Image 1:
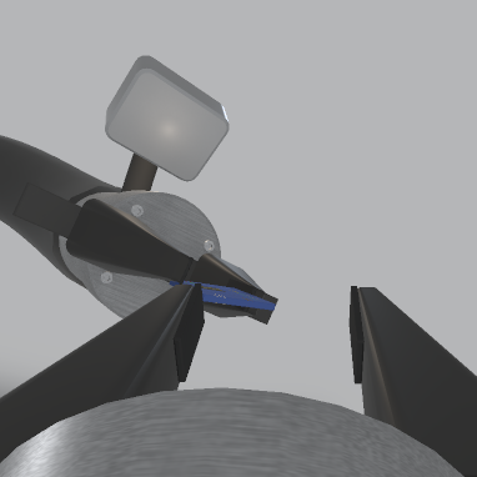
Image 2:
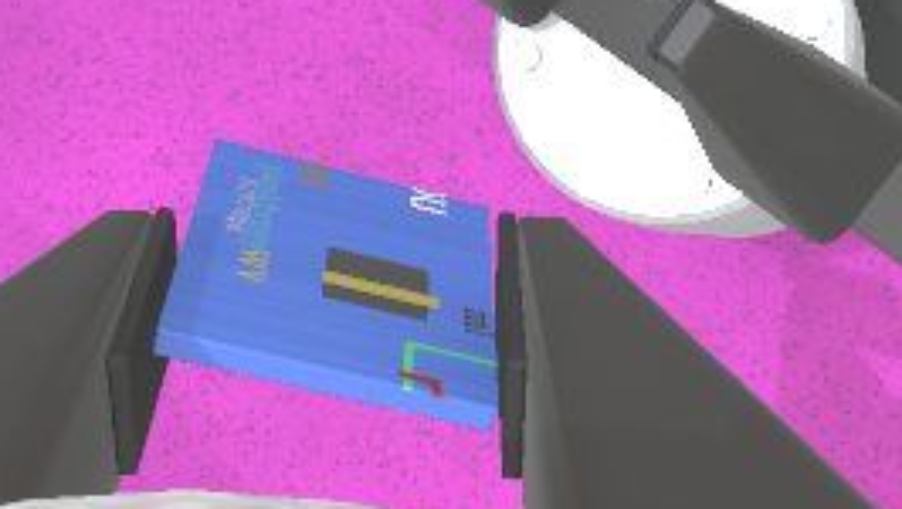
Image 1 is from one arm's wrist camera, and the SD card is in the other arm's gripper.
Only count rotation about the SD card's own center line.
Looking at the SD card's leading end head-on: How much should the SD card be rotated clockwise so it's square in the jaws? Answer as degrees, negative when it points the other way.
15

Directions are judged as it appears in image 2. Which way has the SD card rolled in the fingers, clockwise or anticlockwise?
clockwise

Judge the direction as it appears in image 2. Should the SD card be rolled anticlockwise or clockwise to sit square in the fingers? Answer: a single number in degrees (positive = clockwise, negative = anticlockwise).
-15

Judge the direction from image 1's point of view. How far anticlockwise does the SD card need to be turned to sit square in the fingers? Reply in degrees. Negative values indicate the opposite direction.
-15
